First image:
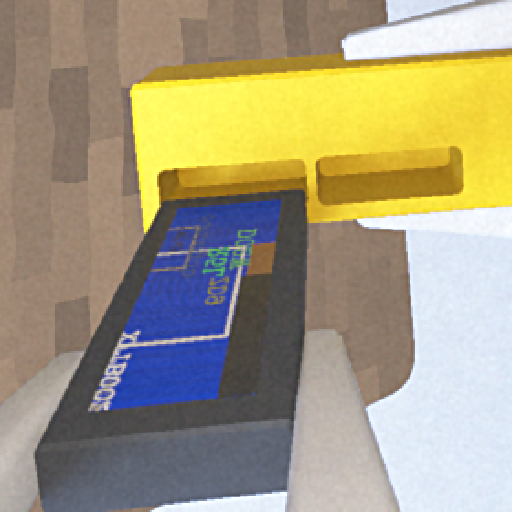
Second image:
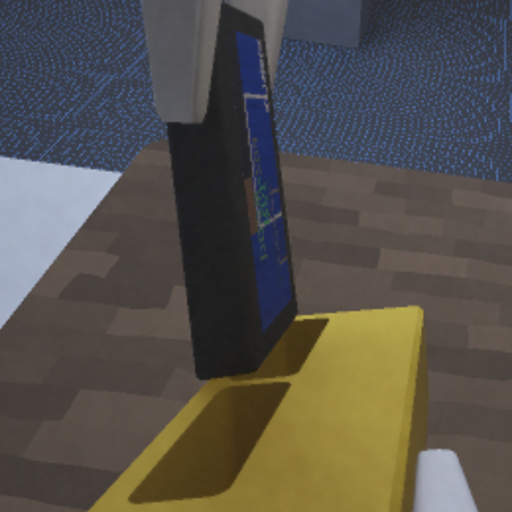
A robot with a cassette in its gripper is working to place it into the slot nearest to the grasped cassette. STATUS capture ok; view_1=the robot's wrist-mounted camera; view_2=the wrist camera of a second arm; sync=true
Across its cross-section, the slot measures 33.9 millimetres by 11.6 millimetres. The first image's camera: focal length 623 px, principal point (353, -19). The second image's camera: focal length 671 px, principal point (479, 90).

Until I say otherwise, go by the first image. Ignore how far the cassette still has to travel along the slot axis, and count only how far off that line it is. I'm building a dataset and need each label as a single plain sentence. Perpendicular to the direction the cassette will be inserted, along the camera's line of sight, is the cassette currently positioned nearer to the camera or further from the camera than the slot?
It is positioned further from the camera.
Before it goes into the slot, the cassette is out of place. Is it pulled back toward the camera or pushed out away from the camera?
Pushed out
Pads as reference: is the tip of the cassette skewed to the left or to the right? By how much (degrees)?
Left, 1°
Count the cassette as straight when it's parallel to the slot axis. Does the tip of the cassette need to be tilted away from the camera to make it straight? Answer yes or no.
yes
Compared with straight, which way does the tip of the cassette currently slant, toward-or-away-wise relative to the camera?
Toward the camera
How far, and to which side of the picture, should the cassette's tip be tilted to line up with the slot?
2° to the right
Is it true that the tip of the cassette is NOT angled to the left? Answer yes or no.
no
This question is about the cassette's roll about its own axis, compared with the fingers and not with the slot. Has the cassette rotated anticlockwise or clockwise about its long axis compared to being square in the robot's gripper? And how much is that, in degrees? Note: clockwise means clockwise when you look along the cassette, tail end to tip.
0°
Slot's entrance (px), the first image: (233, 188)
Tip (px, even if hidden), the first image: (235, 215)
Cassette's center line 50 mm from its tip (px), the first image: (190, 385)
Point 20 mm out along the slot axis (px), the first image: (217, 230)
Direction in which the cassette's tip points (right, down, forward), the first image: [-0.06, -0.14, 0.99]
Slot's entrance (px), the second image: (285, 345)
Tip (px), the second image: (253, 344)
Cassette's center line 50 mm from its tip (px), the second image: (222, 84)
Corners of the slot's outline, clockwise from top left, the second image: (277, 321), (331, 317), (296, 375), (226, 381)
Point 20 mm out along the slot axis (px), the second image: (279, 239)
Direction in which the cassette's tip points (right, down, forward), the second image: [0.13, 0.99, -0.03]
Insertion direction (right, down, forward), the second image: [0.07, 1.00, -0.05]
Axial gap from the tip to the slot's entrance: 0.001 m
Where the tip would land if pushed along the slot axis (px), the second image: (253, 347)
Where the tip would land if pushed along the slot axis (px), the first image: (235, 213)
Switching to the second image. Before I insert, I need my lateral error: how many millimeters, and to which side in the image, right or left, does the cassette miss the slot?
6 mm, left
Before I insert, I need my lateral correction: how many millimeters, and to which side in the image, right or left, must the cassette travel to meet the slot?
6 mm, right
